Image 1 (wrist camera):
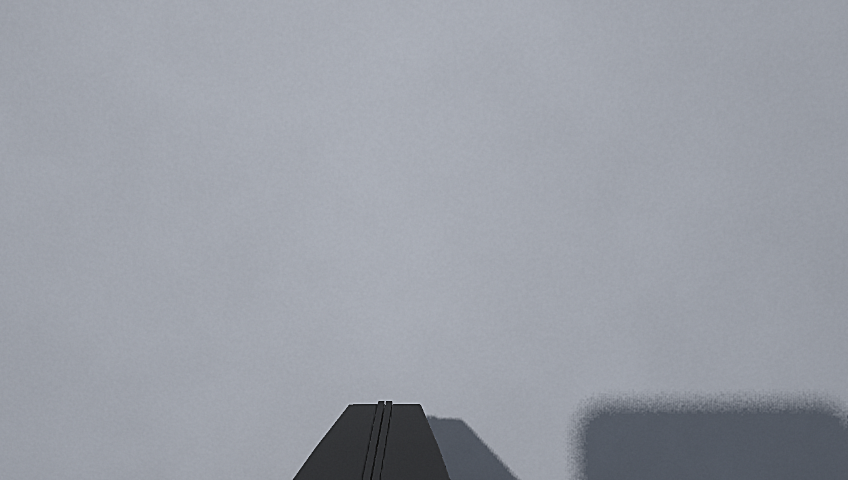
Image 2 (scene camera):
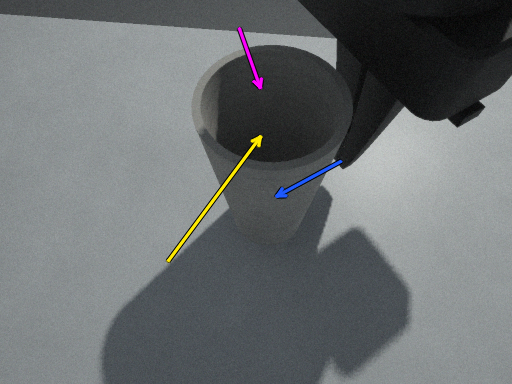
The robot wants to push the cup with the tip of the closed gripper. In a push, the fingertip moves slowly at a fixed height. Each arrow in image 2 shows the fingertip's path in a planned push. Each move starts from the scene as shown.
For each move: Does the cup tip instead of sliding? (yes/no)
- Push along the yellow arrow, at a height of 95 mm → yes
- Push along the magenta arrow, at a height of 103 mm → yes
